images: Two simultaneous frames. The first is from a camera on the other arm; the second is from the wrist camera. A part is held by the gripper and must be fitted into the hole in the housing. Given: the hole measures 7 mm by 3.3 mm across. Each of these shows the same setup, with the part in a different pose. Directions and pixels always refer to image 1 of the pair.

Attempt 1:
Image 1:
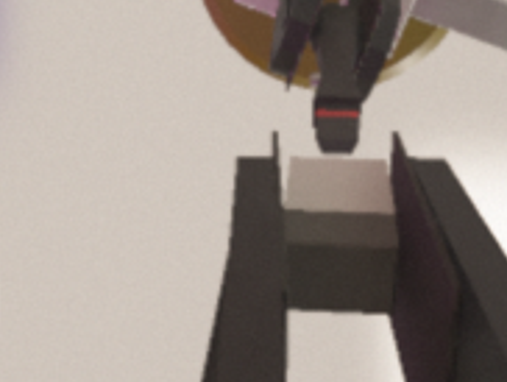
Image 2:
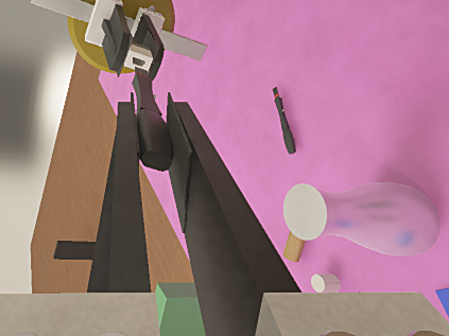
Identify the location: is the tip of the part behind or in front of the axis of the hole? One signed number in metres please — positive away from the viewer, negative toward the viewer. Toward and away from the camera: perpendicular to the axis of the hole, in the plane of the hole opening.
0.0000

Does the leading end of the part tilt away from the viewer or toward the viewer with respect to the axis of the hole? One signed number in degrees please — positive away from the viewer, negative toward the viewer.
0

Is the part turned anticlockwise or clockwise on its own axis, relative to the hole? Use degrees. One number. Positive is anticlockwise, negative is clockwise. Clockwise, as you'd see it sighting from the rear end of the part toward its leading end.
0

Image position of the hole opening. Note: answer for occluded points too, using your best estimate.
[337, 188]

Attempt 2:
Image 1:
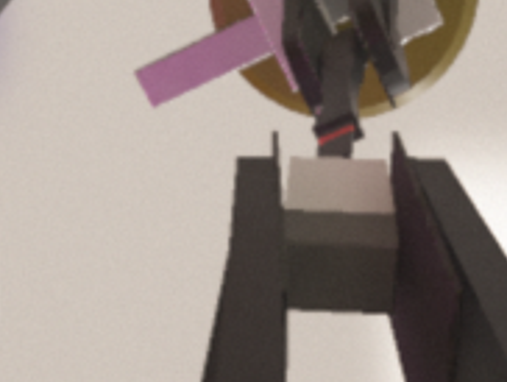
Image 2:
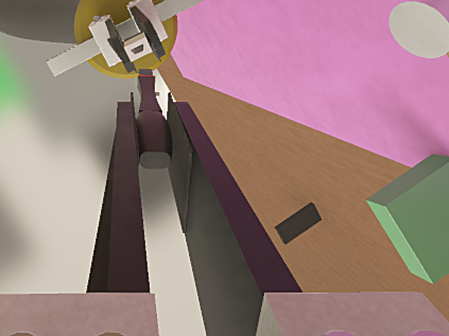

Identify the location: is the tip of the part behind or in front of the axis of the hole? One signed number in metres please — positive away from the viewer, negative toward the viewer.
0.0061

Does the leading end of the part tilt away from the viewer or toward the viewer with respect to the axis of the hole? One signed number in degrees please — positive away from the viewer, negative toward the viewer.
-1

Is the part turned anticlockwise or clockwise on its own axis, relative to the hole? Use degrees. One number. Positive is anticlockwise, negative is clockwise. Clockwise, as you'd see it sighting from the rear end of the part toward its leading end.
-27

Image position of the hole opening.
[337, 188]

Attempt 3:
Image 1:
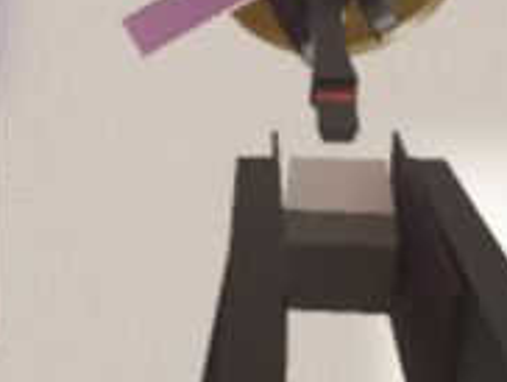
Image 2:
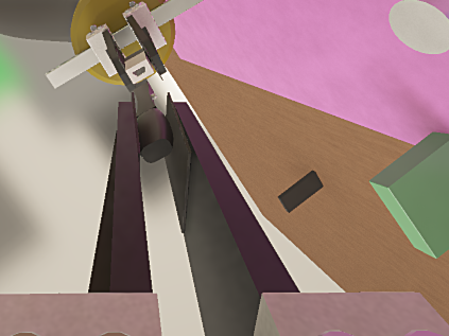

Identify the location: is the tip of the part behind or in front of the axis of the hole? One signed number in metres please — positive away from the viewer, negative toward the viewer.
-0.0003

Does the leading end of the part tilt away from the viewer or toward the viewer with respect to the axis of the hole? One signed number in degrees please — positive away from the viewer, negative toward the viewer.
7

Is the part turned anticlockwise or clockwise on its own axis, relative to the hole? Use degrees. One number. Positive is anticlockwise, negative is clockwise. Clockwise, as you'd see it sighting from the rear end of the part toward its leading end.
0

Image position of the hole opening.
[337, 188]
